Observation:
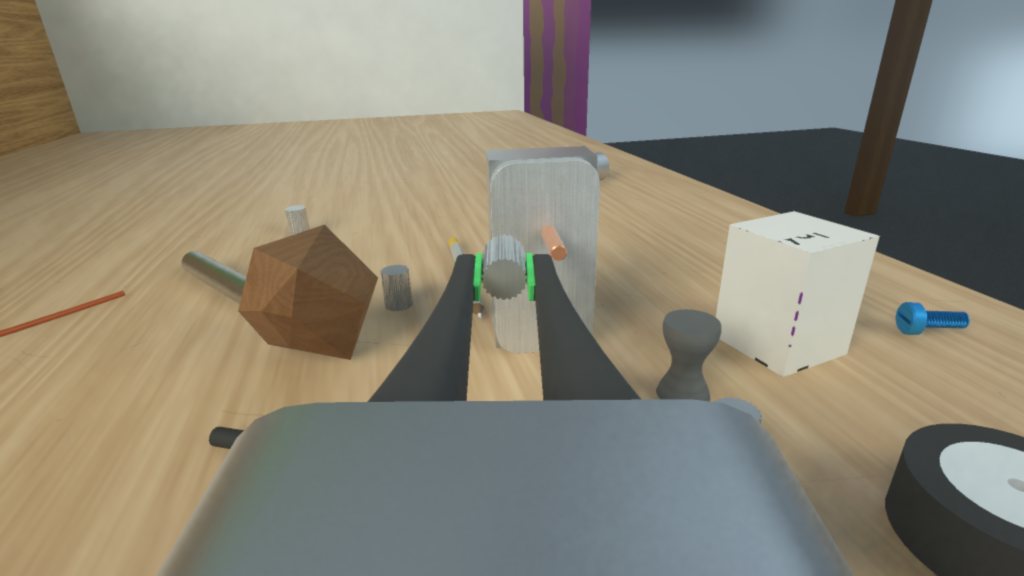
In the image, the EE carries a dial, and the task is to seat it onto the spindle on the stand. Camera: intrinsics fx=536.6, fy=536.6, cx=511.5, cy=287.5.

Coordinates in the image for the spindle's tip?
(559, 253)
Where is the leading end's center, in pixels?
(503, 253)
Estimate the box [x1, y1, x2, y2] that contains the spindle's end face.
[551, 246, 566, 260]
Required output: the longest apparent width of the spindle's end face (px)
14
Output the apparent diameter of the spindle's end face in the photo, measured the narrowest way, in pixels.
13
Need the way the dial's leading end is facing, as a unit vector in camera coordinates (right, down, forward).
[-0.02, -0.45, 0.89]
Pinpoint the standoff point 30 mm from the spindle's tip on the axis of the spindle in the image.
(575, 286)
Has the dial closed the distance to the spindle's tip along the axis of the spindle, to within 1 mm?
No
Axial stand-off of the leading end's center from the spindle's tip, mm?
7 mm
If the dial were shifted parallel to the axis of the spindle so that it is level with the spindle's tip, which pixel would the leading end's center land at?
(502, 246)
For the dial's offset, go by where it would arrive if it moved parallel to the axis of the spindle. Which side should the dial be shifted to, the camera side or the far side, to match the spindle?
The far side, 10 mm.
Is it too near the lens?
Yes
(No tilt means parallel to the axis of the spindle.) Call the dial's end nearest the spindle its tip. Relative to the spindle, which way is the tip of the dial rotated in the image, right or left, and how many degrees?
Right, 5 degrees
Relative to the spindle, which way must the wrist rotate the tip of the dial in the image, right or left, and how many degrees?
Left, 5 degrees
